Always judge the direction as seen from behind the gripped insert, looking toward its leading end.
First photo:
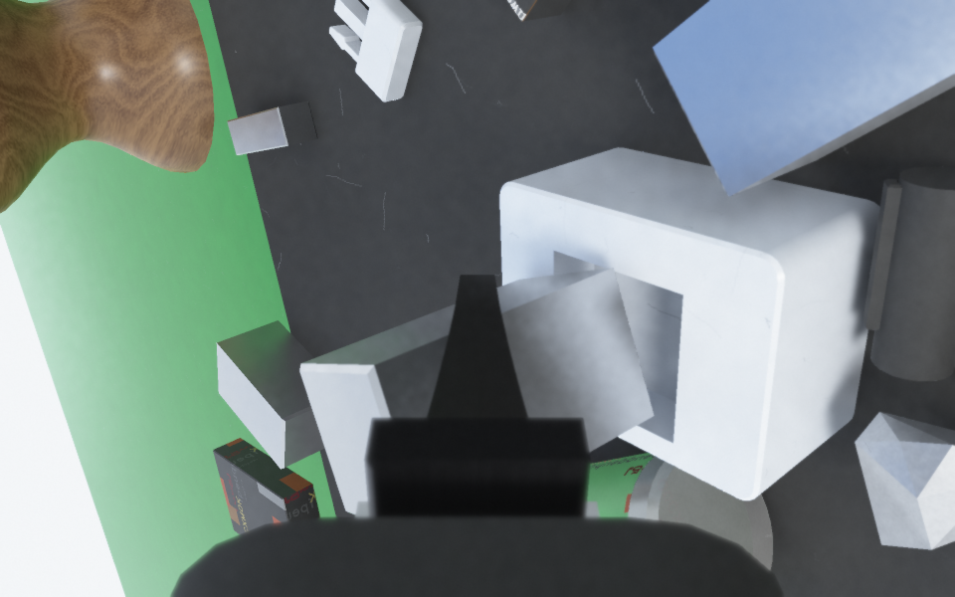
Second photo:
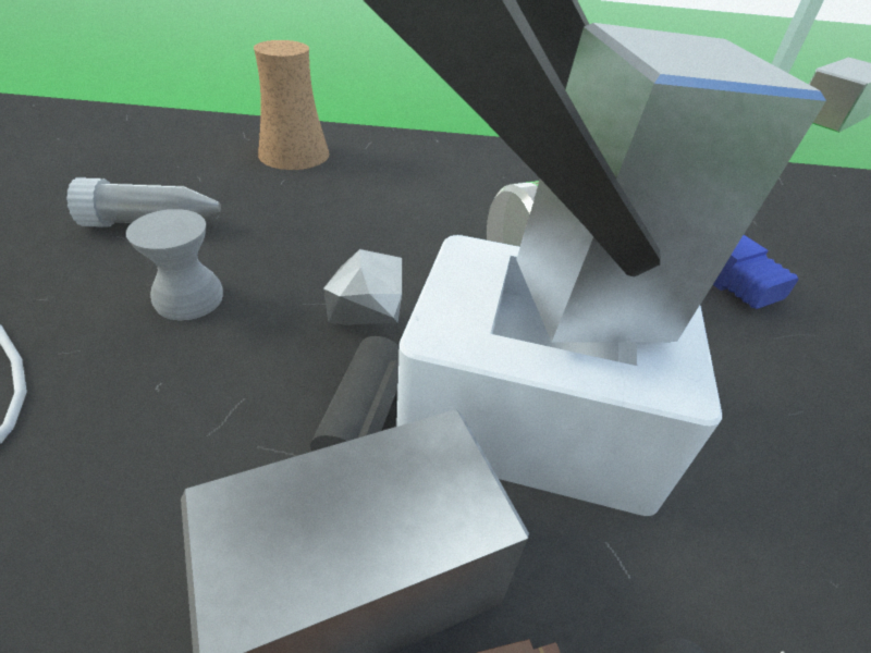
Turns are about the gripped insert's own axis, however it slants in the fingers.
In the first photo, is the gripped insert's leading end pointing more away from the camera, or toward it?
away
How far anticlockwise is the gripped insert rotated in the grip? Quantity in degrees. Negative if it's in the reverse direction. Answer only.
27
